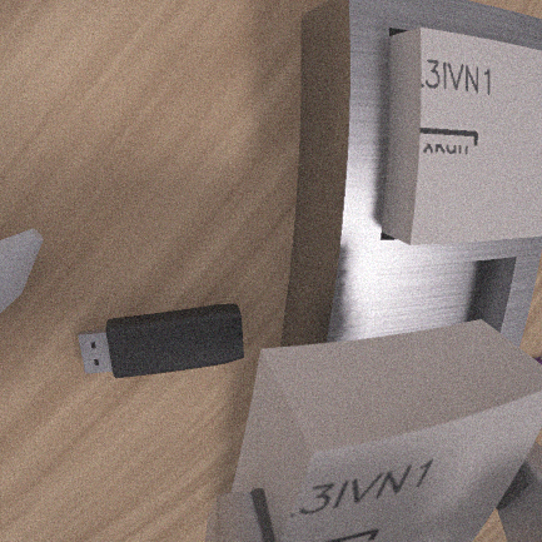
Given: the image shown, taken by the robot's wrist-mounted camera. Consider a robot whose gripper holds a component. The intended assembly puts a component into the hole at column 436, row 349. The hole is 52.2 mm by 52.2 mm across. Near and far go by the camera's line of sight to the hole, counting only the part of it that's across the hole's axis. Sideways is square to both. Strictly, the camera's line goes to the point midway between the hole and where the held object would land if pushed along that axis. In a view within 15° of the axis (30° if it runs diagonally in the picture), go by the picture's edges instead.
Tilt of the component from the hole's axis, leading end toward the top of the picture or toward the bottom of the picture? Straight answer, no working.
Up
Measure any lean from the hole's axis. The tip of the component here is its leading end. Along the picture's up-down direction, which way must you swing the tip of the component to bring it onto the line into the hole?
Downward
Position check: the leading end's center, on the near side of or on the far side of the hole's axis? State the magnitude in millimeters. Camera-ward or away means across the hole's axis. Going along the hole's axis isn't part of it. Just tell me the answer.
Near side, 30.7 mm
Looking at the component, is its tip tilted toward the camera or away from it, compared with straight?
toward
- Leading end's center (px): (354, 436)
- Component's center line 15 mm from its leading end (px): (385, 486)
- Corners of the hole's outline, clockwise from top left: (376, 268), (516, 256), (477, 409), (340, 437)
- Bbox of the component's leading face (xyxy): [222, 319, 481, 525]
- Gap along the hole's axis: 31.7 mm
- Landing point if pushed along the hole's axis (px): (307, 365)
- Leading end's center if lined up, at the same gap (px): (501, 403)
